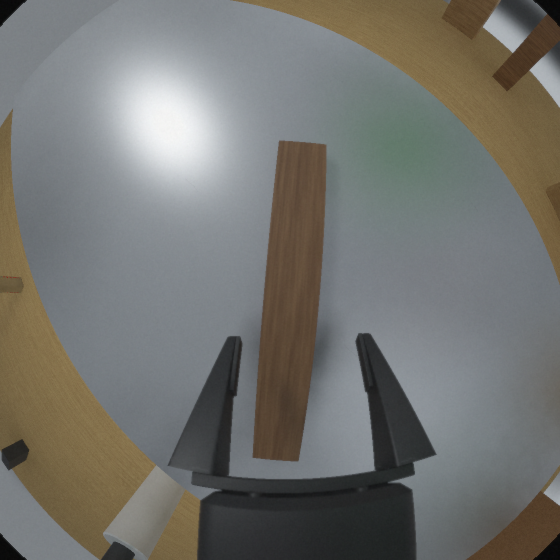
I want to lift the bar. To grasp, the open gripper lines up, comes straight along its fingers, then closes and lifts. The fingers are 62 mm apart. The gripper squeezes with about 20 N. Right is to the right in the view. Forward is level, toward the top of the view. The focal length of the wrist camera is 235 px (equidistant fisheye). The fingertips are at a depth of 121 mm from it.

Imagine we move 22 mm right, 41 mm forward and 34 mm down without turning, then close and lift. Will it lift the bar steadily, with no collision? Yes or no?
No
